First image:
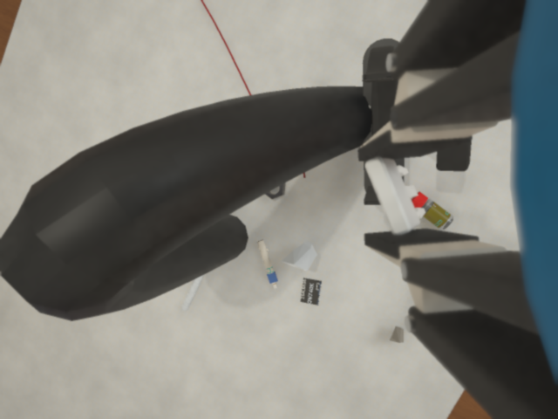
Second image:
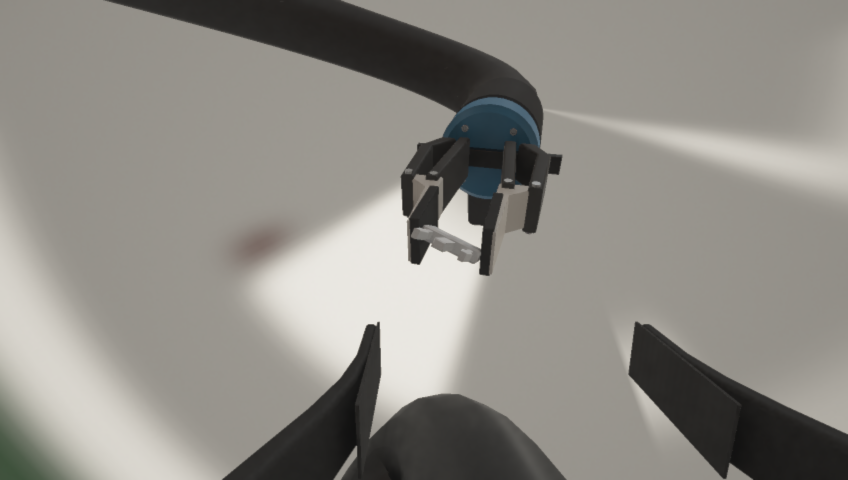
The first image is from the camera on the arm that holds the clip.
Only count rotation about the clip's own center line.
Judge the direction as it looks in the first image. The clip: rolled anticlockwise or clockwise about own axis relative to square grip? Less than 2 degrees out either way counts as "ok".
anticlockwise

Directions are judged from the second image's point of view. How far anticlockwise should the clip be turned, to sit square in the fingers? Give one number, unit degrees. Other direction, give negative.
18

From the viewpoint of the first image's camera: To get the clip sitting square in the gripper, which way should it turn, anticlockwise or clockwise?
clockwise
